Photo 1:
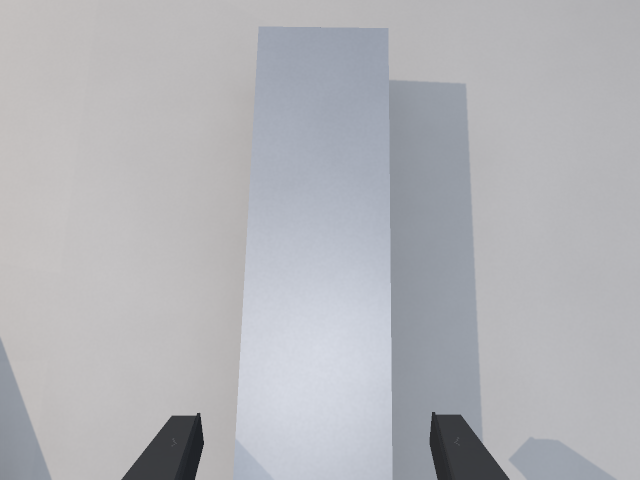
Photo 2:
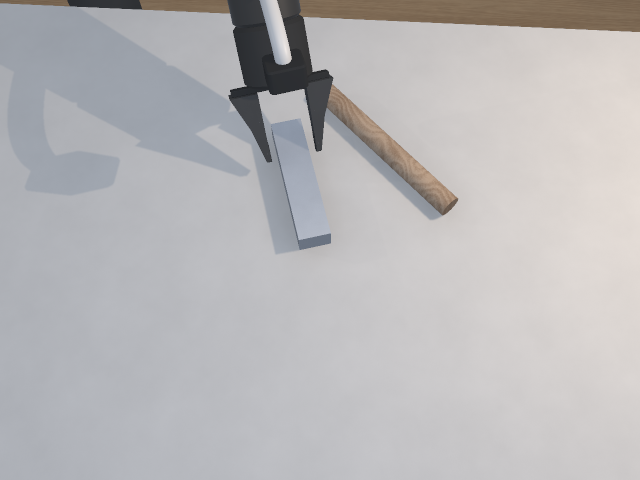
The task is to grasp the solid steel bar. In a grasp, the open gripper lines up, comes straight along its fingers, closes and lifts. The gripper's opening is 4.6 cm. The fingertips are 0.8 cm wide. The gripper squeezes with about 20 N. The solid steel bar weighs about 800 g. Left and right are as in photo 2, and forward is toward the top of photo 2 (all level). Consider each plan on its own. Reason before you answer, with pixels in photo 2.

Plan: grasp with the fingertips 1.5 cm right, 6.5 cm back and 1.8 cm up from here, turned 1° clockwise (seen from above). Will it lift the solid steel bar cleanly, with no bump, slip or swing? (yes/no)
Open fingertips: [284, 209] and [331, 198]
Their height above the table: 4.2 cm
Way in: clear.
Between the pads: nothing. They close 2.1 cm short of it.
Answer: no

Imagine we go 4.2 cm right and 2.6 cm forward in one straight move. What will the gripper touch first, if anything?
Path of the gripper's tip: [294, 155] to [334, 134]
Height above the table: 2.4 cm to 2.4 cm
After 0.9 cm, a finger hits the solid steel bar at [279, 156].
Answer: The solid steel bar

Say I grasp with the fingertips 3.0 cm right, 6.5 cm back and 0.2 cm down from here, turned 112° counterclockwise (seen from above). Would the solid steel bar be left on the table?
Open fingertips: [309, 197] and [337, 231]
Their height above the table: 2.2 cm
Way in: a finger hits the solid steel bar at [304, 199].
Answer: Yes.

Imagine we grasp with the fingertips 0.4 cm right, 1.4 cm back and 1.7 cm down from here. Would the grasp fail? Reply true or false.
Open fingertips: [276, 180] and [319, 170]
Their height above the table: 0.7 cm
Way in: clear.
The fingers overlap it by 2.5 cm from their tips.
Width at the pads: 3.1 cm
Once gripped, the pads press on it head-on.
Weight: about 800 g
Center of mass: [300, 182]
The pads can hold that.
Answer: false

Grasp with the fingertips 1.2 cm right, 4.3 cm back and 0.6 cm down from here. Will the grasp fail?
Open fingertips: [282, 201] and [327, 190]
Their height above the table: 1.8 cm
Way in: clear.
The fingers overlap it by 1.1 cm from their tips.
Width at the pads: 3.1 cm
Once gripped, the pads press on it head-on.
Weight: about 800 g
Center of mass: [300, 182]
The pads can hold that.
Answer: No.

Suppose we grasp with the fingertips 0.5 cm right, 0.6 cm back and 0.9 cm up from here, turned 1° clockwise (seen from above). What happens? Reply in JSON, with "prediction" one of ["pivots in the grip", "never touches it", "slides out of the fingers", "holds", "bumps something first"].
Open fingertips: [275, 160] and [320, 151]
Their height above the table: 3.3 cm
Way in: clear.
Between the pads: nothing. They close 0.8 cm short of it.
Answer: {"prediction": "never touches it"}

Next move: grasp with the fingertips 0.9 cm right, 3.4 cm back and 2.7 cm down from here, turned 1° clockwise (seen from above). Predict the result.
Open fingertips: [281, 202] and [325, 193]
Their height above the table: -0.3 cm
Way in: a finger hits the table at [324, 186].
Answer: A finger hits the table on the way in.
